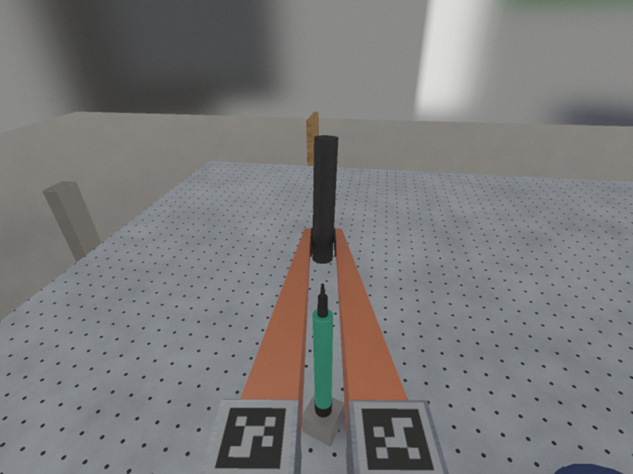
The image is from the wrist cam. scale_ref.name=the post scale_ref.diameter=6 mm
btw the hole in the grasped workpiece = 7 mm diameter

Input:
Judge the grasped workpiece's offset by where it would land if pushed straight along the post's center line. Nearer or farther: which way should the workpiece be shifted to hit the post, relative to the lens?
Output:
Farther
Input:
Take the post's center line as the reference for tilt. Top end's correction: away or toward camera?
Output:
toward
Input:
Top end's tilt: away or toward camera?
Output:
away
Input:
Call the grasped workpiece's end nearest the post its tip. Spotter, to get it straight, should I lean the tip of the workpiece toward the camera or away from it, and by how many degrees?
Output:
Away from the camera, 6°
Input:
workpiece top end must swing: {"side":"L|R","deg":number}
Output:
{"side":"L","deg":2}
